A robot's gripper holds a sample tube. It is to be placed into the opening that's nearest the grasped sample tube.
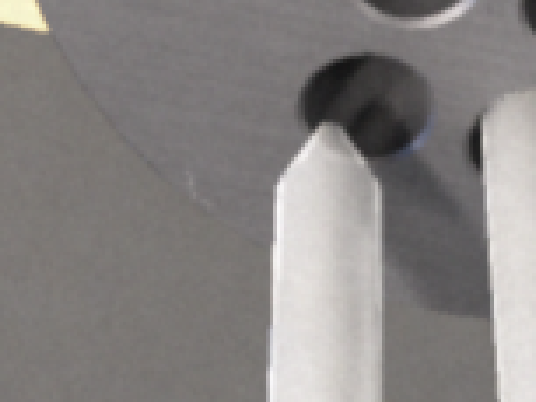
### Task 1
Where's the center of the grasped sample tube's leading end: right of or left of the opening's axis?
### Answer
left
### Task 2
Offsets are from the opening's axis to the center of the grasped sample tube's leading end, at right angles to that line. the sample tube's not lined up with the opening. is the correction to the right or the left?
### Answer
to the right
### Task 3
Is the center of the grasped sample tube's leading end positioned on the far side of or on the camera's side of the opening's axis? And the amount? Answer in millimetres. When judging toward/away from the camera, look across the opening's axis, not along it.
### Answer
0.5 mm to the far side
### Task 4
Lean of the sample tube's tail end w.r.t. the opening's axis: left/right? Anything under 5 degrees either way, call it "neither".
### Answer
neither
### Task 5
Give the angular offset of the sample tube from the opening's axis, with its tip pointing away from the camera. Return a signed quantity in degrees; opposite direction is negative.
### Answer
-2
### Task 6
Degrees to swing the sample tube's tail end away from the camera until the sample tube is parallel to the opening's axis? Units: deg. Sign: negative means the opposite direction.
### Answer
-2
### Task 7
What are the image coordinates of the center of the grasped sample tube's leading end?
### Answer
[330, 132]
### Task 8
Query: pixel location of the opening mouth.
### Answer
[366, 112]
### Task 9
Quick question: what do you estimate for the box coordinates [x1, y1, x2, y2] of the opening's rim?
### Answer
[302, 59, 430, 162]
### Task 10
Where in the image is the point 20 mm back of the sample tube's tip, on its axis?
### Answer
[327, 289]
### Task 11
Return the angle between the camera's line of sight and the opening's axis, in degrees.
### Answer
38
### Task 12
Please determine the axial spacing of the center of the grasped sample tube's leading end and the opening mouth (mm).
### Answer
2.5
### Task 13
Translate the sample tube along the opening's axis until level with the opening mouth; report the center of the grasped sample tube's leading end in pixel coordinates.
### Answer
[330, 115]
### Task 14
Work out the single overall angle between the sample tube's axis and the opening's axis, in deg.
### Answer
2
